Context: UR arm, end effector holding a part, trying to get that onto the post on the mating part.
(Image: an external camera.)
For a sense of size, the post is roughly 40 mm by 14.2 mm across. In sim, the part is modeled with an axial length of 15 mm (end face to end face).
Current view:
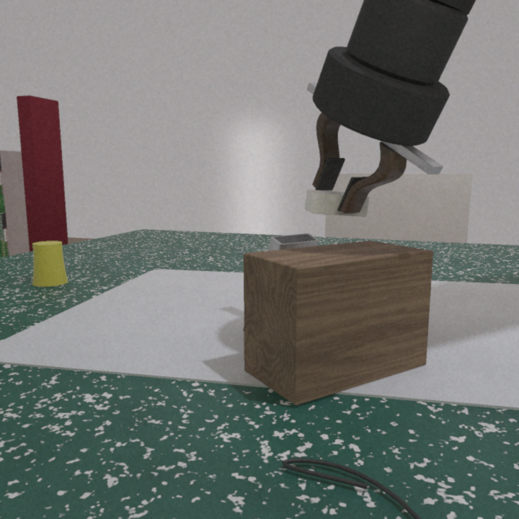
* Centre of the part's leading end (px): (335, 212)
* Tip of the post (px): (295, 238)
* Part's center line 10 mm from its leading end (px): (337, 199)
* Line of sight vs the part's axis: 81 deg
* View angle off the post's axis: 68 deg
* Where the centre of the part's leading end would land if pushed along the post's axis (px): (326, 246)
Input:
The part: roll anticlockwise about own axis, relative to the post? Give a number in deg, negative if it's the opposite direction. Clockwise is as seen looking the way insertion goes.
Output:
-21
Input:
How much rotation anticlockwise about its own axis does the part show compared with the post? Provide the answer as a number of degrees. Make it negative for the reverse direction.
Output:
-21
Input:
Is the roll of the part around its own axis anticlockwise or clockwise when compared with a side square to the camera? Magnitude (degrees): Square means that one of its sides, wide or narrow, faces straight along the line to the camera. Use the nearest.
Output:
Anticlockwise, 24 deg
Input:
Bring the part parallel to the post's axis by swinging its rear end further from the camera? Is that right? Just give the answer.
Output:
No
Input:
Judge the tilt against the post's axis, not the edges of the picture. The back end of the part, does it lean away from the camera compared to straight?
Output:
Yes
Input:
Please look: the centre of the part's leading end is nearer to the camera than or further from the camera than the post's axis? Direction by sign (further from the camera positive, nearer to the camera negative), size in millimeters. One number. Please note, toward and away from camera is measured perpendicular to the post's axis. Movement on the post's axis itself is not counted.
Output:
0
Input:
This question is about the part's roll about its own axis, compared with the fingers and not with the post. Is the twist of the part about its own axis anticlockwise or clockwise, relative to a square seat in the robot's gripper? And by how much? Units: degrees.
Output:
Clockwise, 22 deg
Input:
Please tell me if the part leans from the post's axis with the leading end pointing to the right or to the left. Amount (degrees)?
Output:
Right, 6 deg
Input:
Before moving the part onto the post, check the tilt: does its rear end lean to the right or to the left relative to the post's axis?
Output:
Left
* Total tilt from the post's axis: 11 deg
